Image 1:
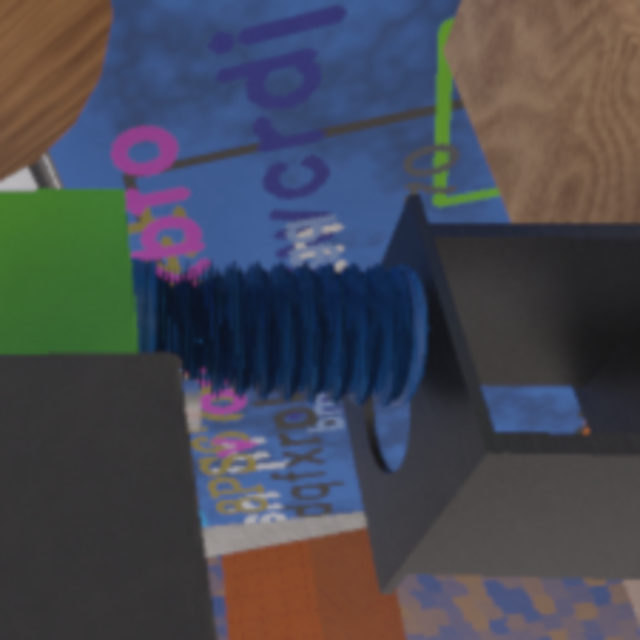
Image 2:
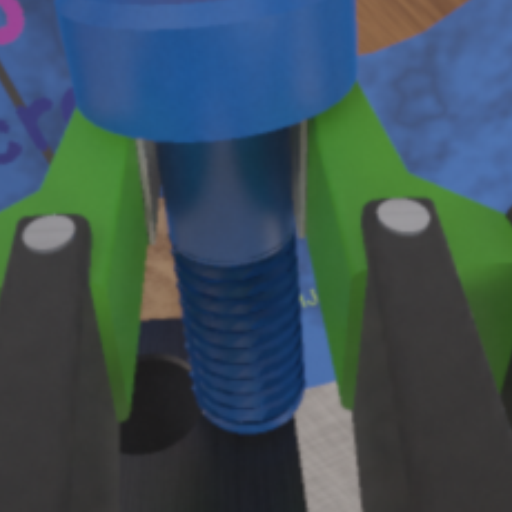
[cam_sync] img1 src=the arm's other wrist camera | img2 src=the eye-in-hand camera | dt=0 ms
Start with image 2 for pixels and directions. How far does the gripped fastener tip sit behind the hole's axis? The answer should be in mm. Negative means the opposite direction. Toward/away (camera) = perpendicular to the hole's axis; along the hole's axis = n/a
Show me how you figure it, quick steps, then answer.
Image 2: tip at [250, 387], hole at [146, 400]
Image 1: tip at [405, 336], hole at [385, 405]
Let g be the gap along the axis, d the offset away from image 2's camera, and s the offset to the right in image 2
s ≈ 18.5 mm
In image 2 it looks -2.3 mm out along the axis: 0.62 g + 0.78 d - 0.09 s = -2.3
In image 1 it looks -2.8 mm out along the axis: 0.95 g + 0.2 d - 0.25 s = -2.8
Solving: g = 2.5 mm, d = -2.8 mm
Final answer: -2.8
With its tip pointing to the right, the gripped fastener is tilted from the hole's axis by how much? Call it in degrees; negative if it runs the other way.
1
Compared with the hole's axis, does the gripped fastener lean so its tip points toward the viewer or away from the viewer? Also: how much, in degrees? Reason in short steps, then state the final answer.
If it were straight, the gripped fastener would be seen about 38° from end-on
It's seen about 42° from end-on
Its back end leans 42 - 38 = 4° away from the viewer, so its tip points toward the viewer
Final answer: Toward, 4°
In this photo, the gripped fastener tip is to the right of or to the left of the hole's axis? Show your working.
Tip at [250, 387], hole at [146, 400]
Gap along the axis ≈ 2.4 mm
Pushed straight in, it lands at [251, 396]
Its miss has a component of 104.6 px to the right
Scale that way ≈ 5.66 px/mm
Offset = 104.6 / 5.66 = 18.5 mm
Final answer: Right
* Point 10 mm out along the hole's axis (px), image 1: [319, 404]
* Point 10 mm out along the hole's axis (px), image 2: [139, 361]
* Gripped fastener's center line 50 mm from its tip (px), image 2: [222, 136]
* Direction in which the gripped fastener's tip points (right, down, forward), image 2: [0.10, 0.90, 0.43]
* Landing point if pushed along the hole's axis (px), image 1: [423, 336]
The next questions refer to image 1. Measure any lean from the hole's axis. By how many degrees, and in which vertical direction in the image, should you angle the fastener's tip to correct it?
2° up
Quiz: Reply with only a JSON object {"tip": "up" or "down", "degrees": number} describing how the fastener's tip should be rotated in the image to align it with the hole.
{"tip": "up", "degrees": 2}
